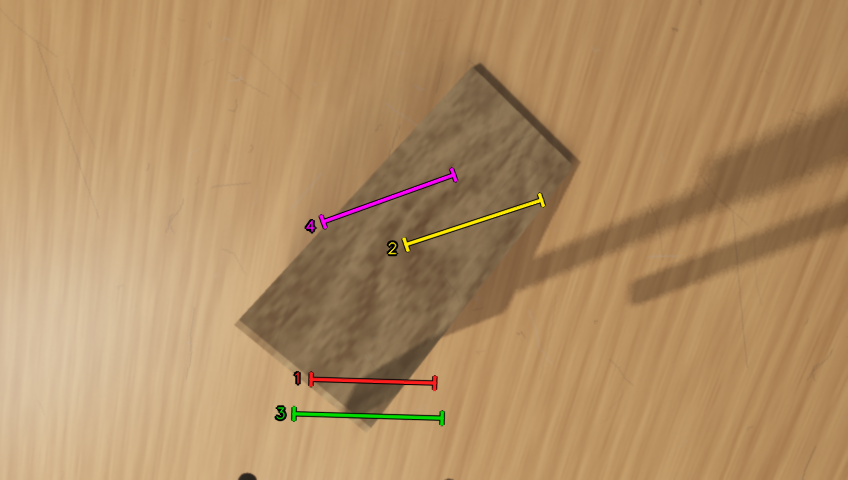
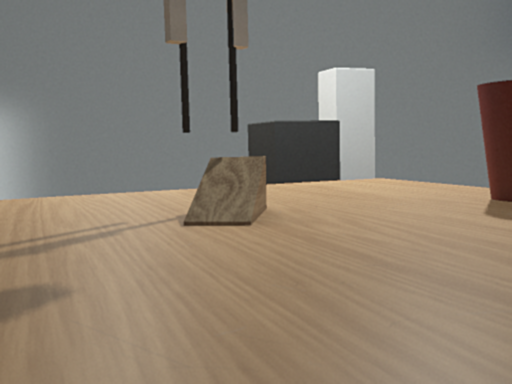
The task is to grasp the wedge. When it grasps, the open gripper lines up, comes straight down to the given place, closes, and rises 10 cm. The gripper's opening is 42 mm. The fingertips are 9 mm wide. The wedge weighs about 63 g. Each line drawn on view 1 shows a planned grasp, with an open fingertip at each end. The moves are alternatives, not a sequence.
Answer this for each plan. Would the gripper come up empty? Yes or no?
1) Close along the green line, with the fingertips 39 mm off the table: Yes
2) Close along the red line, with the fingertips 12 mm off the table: Yes
